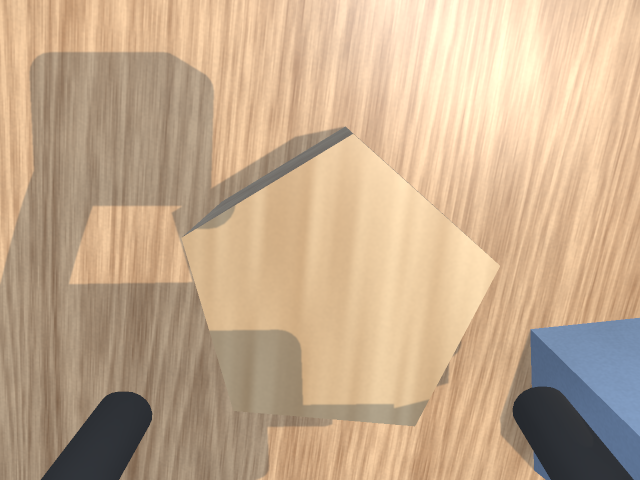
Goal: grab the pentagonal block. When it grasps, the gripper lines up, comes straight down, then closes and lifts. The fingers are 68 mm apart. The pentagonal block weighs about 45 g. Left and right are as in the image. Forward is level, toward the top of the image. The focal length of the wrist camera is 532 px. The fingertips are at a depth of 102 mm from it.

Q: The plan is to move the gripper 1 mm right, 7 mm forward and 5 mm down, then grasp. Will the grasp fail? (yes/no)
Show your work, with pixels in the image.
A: Open fingertips: (165, 365) and (510, 361)
Their height above the table: 30 mm
Way in: clear.
The fingers overlap it by 7 mm from their tips.
Width at the pads: 39 mm
Once gripped, the pads press on it about 20° from head-on.
Weight: about 45 g
Center of mass: (334, 270), 15 mm horizontally from the middle of where it's gripped
The pads can hold that.
Answer: no
